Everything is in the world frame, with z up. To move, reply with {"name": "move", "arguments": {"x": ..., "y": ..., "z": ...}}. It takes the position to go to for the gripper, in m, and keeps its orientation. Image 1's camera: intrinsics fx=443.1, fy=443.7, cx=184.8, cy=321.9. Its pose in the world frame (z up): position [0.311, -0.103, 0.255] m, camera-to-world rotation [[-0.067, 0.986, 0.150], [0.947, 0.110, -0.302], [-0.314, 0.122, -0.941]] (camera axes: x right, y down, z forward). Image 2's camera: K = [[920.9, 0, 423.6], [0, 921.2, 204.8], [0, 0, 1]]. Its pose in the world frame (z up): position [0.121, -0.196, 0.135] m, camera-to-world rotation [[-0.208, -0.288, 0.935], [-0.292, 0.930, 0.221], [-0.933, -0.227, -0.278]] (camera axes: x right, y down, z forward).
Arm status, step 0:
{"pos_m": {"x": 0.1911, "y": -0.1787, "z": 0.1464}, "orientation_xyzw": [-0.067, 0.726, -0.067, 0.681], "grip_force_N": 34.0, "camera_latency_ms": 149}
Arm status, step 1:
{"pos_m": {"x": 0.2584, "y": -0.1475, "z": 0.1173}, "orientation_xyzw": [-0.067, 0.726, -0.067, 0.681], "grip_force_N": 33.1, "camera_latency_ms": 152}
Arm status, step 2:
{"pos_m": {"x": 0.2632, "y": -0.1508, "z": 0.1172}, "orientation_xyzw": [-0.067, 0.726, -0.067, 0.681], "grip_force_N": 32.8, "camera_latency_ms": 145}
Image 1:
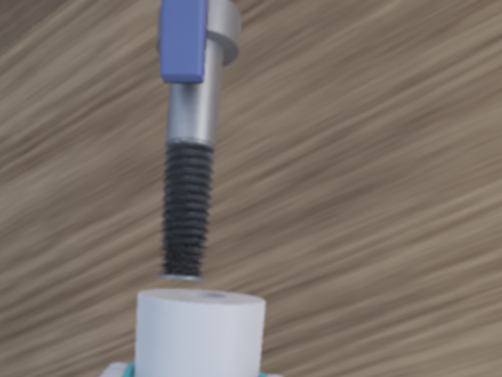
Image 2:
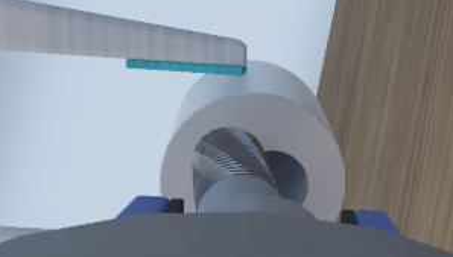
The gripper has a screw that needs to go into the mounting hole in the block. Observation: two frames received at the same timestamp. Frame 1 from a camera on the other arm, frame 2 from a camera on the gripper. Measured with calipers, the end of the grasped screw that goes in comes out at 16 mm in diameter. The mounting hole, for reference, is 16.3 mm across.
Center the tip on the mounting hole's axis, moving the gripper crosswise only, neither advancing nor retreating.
{"name": "move", "arguments": {"x": 0.2630, "y": -0.1465, "z": 0.1062}}
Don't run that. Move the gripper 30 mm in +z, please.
{"name": "move", "arguments": {"x": 0.2632, "y": -0.1508, "z": 0.1472}}
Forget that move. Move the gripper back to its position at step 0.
{"name": "move", "arguments": {"x": 0.1911, "y": -0.1787, "z": 0.1464}}
